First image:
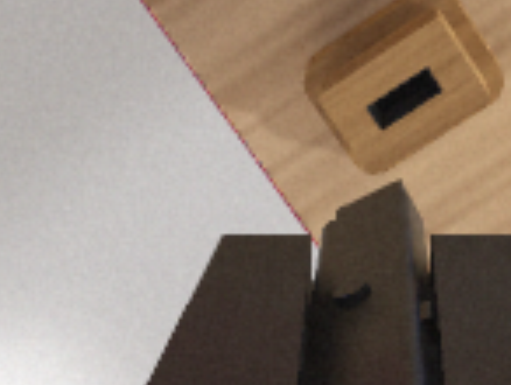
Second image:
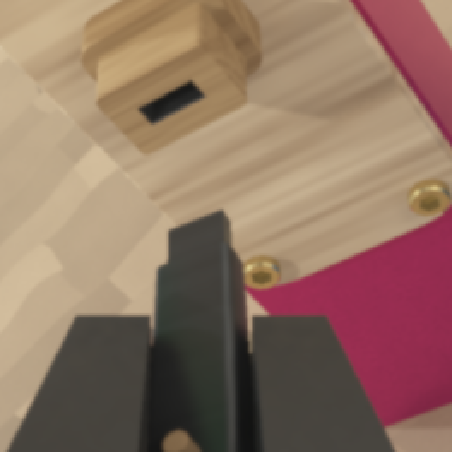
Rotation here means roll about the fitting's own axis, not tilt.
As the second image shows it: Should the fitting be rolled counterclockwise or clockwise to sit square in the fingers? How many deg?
27° clockwise
